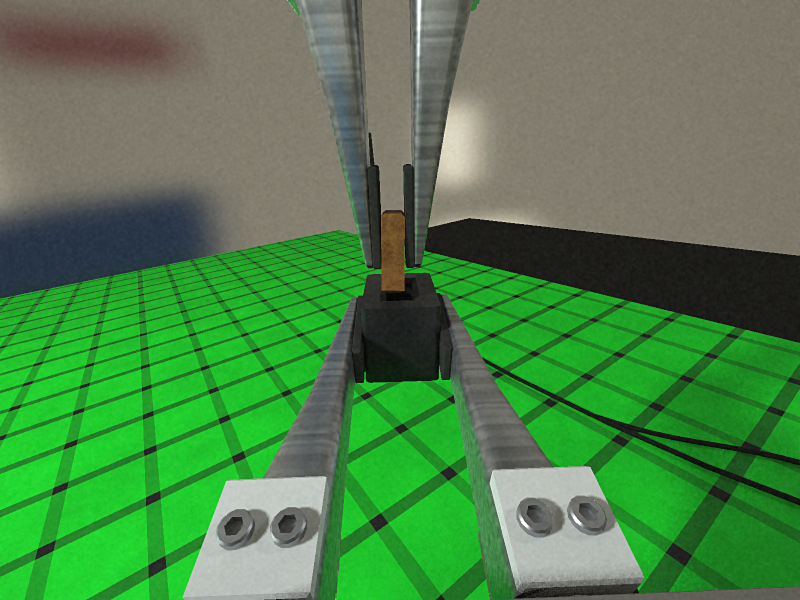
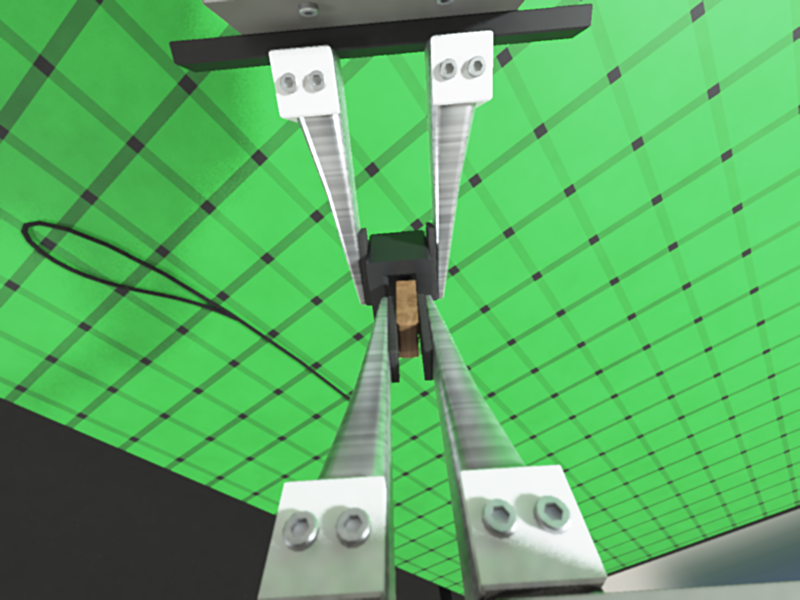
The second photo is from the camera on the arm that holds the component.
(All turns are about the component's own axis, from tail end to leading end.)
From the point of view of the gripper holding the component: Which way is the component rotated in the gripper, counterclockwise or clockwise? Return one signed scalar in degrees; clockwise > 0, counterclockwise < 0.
0.0
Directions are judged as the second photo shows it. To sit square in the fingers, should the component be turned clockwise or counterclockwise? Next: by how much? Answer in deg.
0.0°
